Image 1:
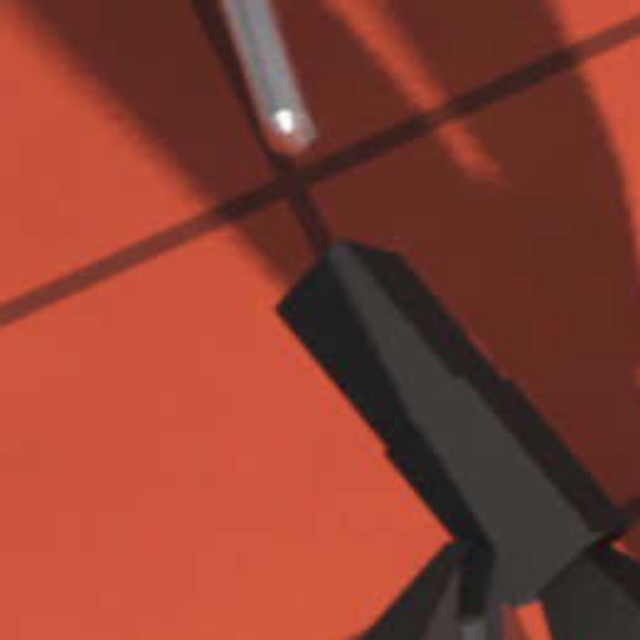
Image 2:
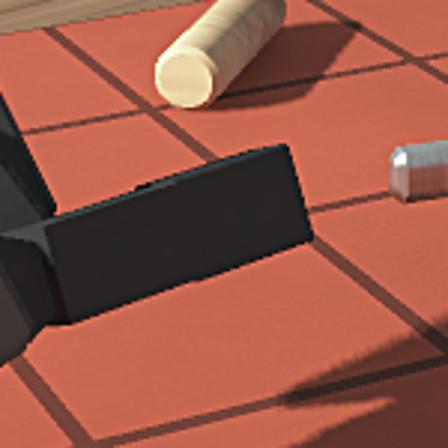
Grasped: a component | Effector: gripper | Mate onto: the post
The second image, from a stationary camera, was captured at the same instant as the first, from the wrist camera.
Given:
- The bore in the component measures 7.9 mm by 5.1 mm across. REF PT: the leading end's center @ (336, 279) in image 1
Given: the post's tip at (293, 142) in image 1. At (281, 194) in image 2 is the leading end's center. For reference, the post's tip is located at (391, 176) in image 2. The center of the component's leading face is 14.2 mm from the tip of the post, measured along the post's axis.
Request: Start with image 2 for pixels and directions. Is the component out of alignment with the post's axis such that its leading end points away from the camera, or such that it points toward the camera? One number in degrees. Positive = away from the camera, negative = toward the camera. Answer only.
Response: 18
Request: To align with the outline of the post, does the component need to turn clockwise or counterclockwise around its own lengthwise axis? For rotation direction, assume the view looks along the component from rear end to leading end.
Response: Clockwise
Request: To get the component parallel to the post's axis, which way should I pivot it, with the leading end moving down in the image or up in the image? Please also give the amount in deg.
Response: 9° down
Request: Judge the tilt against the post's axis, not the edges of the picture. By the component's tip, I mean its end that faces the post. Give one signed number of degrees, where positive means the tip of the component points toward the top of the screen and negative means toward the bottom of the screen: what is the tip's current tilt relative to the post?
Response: 9
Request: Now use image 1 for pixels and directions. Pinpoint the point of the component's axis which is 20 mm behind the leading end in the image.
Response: (469, 441)
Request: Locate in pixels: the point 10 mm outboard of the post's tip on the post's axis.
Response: (324, 237)
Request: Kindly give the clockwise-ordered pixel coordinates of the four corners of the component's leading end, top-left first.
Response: (337, 235), (400, 251), (335, 318), (269, 309)
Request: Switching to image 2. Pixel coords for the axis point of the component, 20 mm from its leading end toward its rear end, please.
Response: (145, 240)
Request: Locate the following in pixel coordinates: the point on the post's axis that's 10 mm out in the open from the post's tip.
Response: (314, 188)
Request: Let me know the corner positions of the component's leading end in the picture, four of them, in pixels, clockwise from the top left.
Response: (245, 150), (289, 141), (317, 240), (273, 246)
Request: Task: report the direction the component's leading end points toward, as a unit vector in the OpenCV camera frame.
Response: [0.80, -0.27, 0.54]
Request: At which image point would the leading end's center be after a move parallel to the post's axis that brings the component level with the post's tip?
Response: (391, 178)
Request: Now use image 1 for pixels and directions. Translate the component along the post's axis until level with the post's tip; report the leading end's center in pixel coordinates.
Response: (292, 144)
